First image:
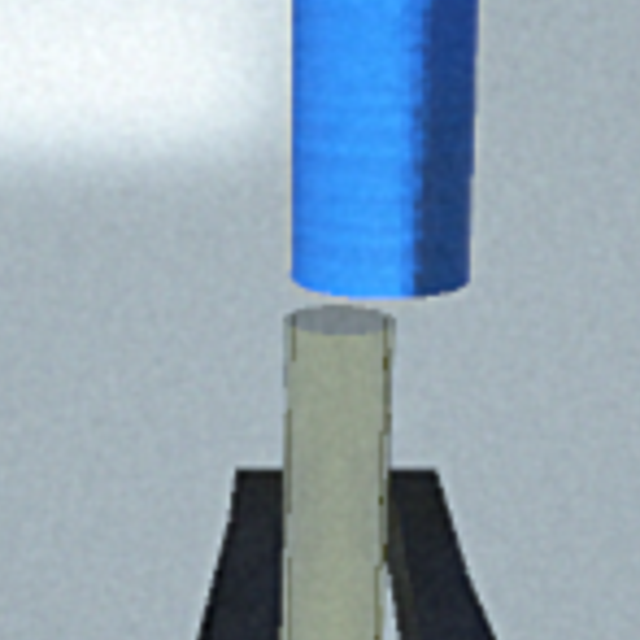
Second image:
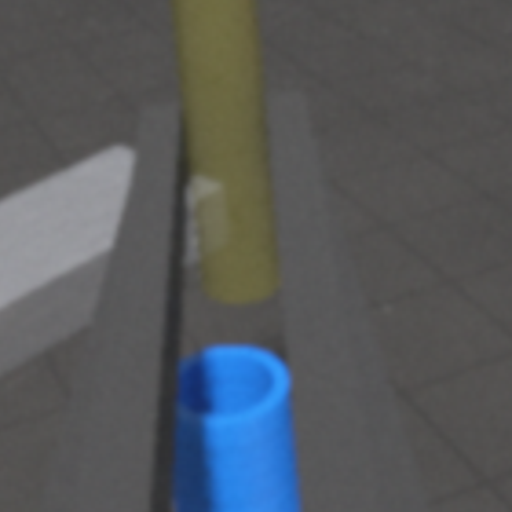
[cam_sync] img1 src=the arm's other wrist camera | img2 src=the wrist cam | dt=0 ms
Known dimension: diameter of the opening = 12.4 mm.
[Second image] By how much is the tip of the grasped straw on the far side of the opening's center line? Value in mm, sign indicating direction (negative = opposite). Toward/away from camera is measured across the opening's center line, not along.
11
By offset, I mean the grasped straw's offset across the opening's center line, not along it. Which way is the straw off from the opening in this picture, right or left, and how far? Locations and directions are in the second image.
Right, 4 mm
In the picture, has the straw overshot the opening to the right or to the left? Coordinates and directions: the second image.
It has overshot to the right.
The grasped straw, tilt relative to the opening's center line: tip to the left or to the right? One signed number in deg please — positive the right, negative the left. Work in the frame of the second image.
-1
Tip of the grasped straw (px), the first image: x=339, y=319
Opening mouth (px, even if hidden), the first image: x=379, y=277
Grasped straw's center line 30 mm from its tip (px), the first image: x=333, y=599
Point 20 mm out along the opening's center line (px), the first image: x=375, y=489
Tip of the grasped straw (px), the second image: x=241, y=281
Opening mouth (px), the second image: x=223, y=384
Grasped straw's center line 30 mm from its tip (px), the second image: x=220, y=64
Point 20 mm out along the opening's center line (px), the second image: x=206, y=237
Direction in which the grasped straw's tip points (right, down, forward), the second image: [0.10, 0.97, 0.23]
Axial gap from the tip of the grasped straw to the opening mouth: 7 mm
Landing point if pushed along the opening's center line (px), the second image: x=247, y=328
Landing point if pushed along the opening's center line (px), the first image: x=340, y=250
